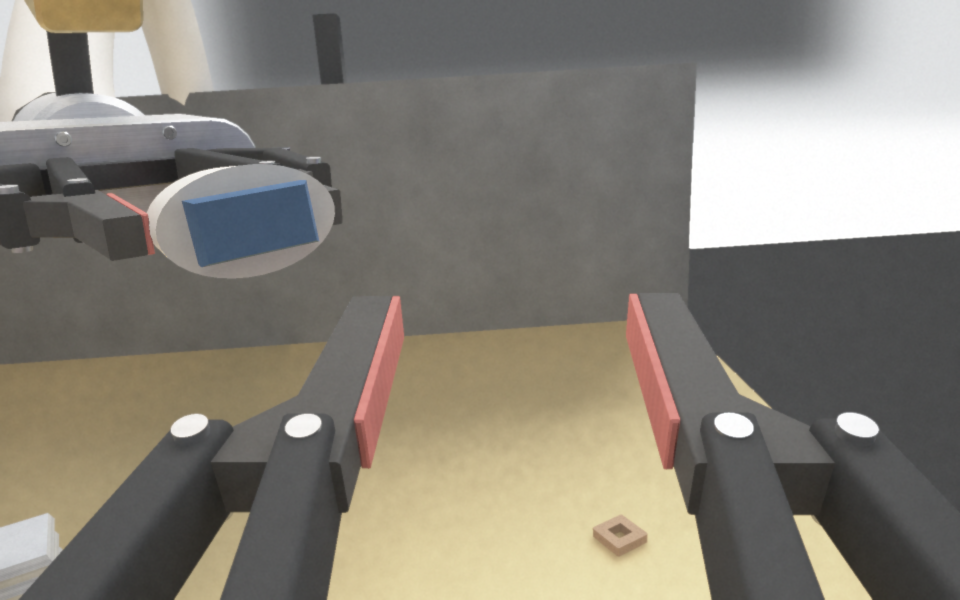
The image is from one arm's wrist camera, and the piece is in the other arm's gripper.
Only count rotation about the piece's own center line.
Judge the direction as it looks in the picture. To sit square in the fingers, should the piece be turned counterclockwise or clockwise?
Clockwise
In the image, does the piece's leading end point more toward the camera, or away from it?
Toward
